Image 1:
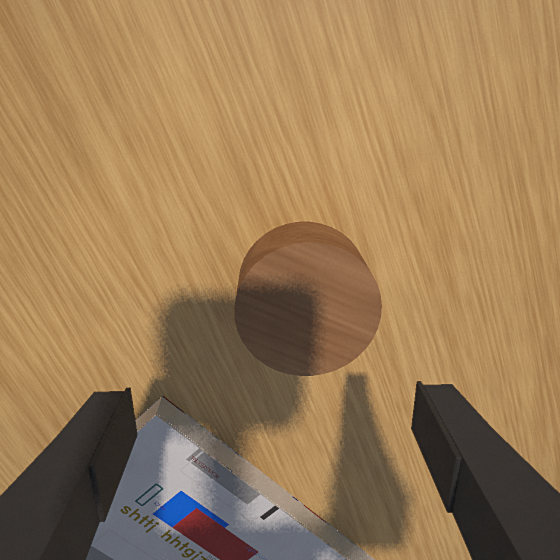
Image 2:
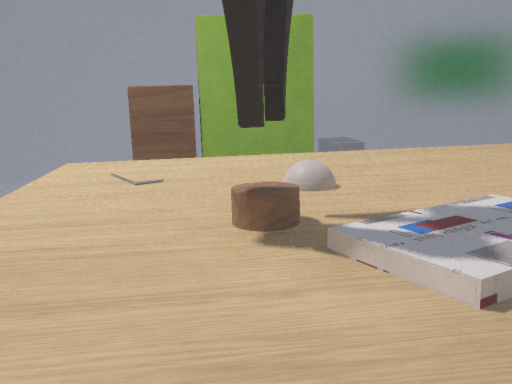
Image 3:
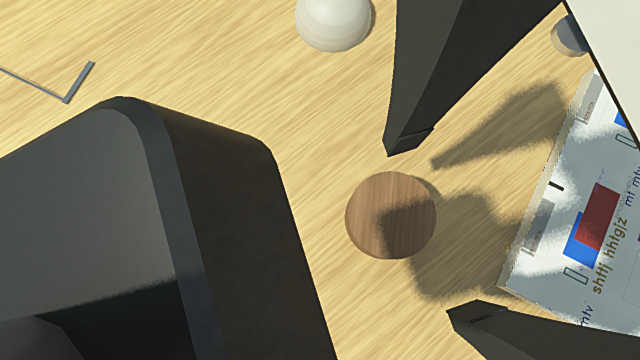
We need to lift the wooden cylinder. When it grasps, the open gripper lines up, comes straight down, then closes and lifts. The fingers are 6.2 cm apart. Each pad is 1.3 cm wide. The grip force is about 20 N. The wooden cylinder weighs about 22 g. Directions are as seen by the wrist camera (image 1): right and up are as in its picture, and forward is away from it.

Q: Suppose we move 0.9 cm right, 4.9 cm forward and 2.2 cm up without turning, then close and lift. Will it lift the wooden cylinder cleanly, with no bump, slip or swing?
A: Yes.
